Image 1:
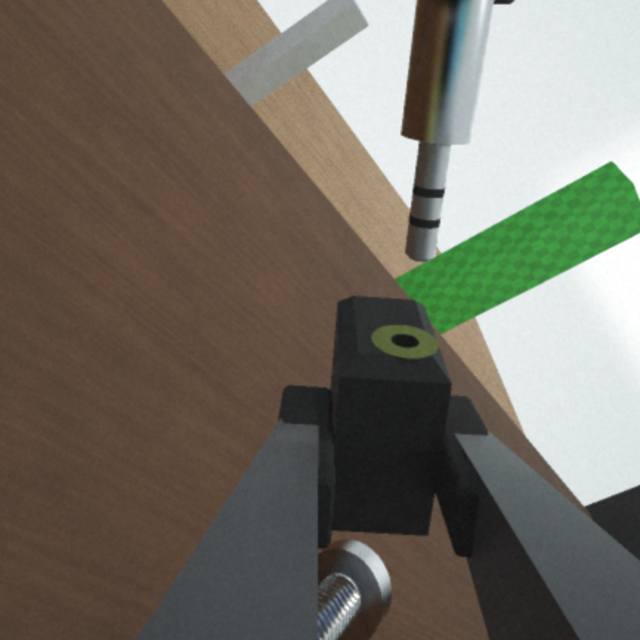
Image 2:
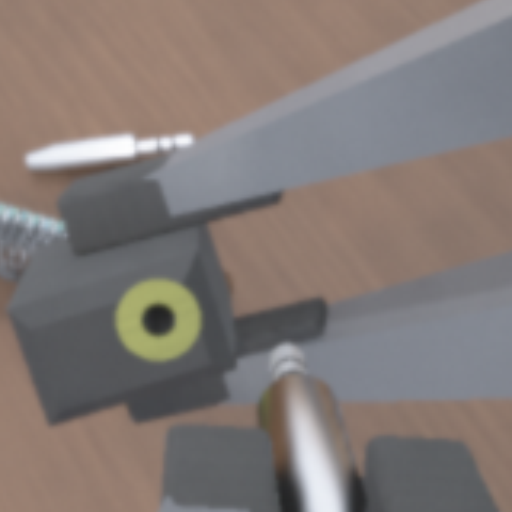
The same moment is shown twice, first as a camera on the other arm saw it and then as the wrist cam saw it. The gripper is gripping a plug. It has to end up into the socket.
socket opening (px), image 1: [404, 340]
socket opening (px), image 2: [158, 319]
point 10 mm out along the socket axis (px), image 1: [412, 278]
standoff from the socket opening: 18.4 mm
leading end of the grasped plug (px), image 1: [419, 257]

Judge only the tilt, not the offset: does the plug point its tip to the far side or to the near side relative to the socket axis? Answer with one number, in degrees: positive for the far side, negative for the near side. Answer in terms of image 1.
1

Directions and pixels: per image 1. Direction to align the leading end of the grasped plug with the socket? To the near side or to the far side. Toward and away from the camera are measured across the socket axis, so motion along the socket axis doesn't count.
far side

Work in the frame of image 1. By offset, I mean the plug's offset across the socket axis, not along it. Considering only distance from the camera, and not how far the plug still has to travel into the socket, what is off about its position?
It is too close to the camera
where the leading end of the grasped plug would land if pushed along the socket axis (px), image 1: [401, 394]
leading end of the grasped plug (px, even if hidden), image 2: [286, 358]
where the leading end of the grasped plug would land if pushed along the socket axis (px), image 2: [275, 301]
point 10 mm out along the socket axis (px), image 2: [155, 350]
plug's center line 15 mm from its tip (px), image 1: [437, 128]
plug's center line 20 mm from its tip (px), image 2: [304, 440]

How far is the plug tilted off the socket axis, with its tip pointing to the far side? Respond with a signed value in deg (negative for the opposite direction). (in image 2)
1

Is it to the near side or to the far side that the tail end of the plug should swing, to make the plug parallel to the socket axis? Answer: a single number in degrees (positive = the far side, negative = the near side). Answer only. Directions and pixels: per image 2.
1
